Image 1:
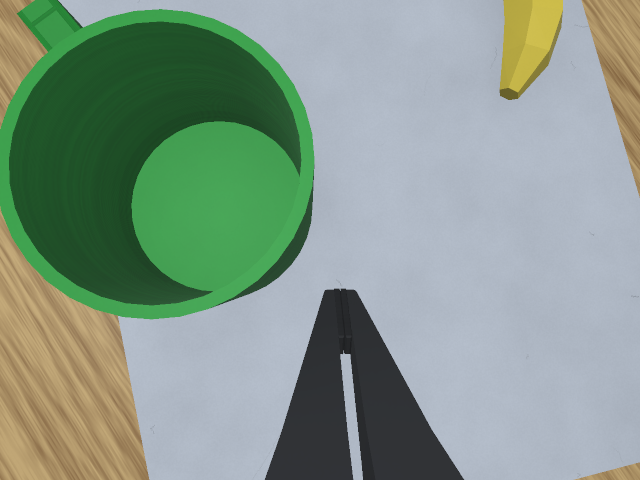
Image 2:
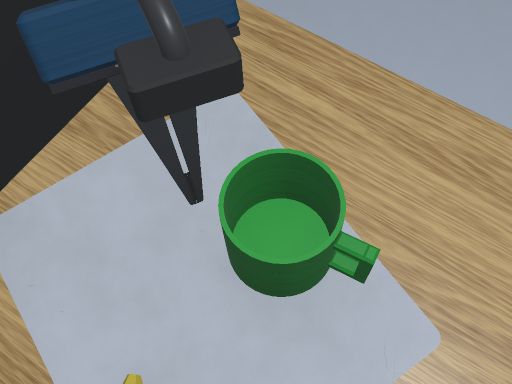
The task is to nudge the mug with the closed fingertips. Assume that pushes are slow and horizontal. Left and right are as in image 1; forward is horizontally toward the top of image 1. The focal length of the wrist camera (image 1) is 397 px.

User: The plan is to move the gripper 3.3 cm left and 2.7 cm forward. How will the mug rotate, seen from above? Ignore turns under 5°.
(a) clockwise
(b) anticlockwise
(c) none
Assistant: c

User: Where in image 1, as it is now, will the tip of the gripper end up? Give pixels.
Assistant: (240, 215)

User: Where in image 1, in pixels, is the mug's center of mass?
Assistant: (192, 181)

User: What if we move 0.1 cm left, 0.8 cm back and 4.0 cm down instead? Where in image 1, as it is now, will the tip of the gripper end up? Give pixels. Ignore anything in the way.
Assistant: (331, 309)

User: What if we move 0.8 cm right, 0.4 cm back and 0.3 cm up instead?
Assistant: (364, 308)

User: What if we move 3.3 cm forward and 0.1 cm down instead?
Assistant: (338, 199)

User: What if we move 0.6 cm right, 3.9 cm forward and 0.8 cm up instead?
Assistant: (360, 176)

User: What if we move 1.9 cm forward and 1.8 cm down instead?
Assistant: (335, 244)

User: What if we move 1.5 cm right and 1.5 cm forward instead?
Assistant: (384, 251)

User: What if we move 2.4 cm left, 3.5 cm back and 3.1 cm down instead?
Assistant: (275, 379)

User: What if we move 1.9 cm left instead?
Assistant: (282, 296)
